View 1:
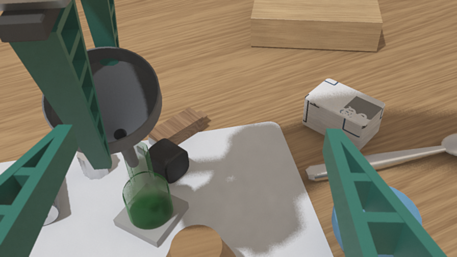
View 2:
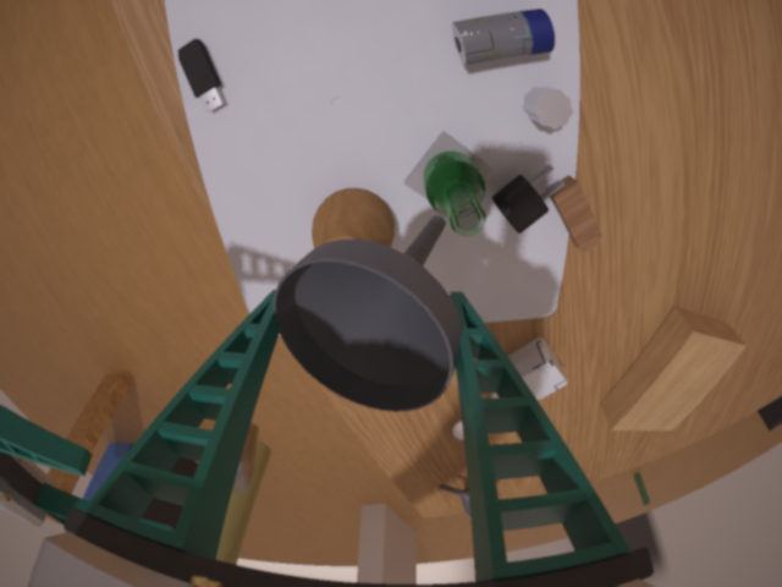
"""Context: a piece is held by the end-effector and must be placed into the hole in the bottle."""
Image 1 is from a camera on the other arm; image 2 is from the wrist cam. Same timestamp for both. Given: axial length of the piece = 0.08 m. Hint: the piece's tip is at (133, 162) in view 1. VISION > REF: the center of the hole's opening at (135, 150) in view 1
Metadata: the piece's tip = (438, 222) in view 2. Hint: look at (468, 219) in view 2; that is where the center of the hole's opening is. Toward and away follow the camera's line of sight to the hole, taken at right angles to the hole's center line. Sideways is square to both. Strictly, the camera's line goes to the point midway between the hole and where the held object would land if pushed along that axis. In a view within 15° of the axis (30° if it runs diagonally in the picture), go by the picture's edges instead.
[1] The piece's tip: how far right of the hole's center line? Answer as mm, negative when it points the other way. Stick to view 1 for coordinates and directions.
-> -3.0
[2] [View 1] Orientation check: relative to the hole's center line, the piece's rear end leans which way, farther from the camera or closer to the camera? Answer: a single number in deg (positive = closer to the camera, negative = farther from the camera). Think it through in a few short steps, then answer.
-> If it were straight, the piece would be seen about 45° from end-on
It's seen about 25° from end-on
Its rear end leans 45 - 25 = 20° closer to the camera, so its leading end points farther from the camera
Answer: 20
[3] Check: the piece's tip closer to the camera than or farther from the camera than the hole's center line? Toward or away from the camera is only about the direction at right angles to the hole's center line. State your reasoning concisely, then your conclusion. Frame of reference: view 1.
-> View 1: leading end at (133, 162), hole at (135, 150)
View 2: leading end at (438, 222), hole at (468, 219)
Let g be the gap along the axis, d the offset away from view 1's camera, and s the offset to the right in view 1
s ≈ -3.0 mm
In view 1 it looks -7.1 mm out along the axis: 0.73 g + 0.69 d = -7.1
In view 2 it looks -12.5 mm across the axis (right is positive): 0.98 d - 0.18 s = -12.5
Solving: g = 2.9 mm, d = -13.3 mm
Answer: Closer
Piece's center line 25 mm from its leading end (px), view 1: (125, 145)
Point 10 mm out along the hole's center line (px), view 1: (132, 138)
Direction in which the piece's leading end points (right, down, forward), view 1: [-0.02, 0.46, 0.89]
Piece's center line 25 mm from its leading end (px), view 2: (420, 249)
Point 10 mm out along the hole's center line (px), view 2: (472, 229)
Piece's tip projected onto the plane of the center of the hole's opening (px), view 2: (437, 220)
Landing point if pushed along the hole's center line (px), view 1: (134, 165)
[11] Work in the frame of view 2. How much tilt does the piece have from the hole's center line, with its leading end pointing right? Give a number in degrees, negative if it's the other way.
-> 19
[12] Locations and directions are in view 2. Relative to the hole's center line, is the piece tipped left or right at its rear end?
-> Left
